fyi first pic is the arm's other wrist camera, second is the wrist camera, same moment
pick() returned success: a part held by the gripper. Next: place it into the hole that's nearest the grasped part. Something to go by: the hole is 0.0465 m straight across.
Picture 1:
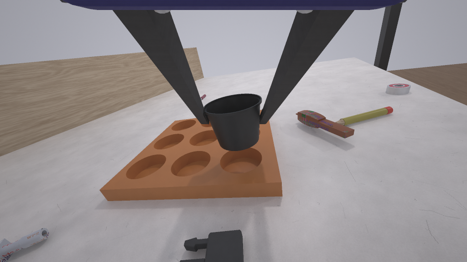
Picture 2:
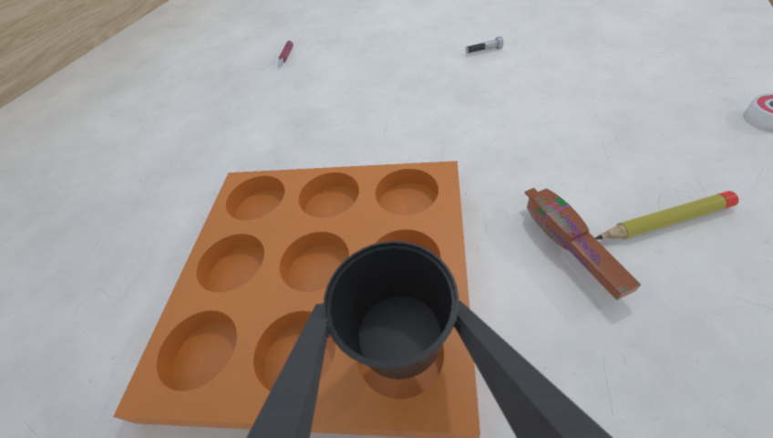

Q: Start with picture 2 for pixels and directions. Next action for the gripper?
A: It's lined up and straight, so slide it straight in.
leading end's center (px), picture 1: (238, 139)
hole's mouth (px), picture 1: (240, 158)
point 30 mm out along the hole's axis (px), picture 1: (236, 135)
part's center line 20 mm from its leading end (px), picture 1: (235, 121)
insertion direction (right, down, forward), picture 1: [0.17, 0.88, 0.44]
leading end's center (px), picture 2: (399, 334)
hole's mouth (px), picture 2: (400, 351)
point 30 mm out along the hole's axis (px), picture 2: (393, 329)
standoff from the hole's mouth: 25 mm
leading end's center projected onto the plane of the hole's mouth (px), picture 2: (404, 352)
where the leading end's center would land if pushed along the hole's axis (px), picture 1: (242, 158)
